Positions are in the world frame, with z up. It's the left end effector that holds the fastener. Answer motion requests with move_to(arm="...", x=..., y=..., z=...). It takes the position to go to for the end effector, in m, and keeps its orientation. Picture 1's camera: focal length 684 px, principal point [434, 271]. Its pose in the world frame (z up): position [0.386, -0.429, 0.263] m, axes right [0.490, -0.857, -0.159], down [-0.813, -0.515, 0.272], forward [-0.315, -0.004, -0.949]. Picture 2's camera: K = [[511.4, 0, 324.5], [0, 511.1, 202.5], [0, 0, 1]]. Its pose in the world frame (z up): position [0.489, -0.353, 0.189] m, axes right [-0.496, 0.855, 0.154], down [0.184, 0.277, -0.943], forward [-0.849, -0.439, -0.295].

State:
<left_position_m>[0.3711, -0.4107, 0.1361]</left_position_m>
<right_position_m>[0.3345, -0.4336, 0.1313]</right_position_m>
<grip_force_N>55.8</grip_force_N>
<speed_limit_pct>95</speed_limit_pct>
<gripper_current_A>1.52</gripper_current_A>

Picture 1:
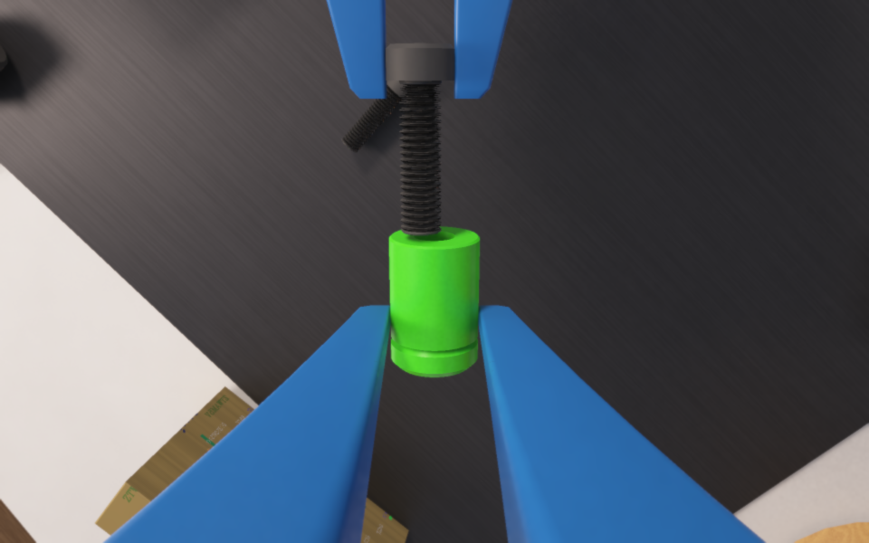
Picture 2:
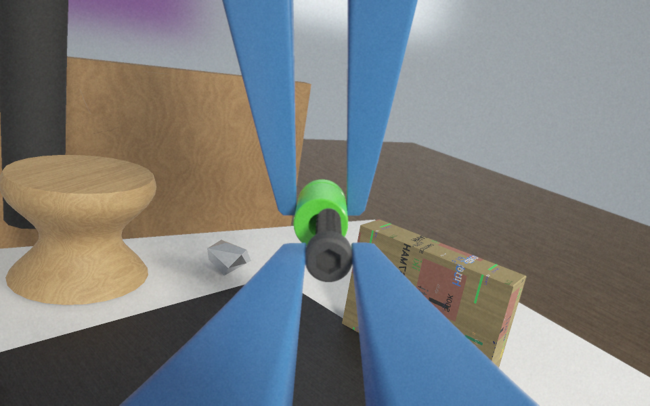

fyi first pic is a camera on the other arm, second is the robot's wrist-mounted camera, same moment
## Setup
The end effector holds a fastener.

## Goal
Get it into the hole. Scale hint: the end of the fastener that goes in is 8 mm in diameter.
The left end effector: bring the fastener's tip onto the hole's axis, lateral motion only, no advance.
move_to(arm="left", x=0.3722, y=-0.4125, z=0.1332)
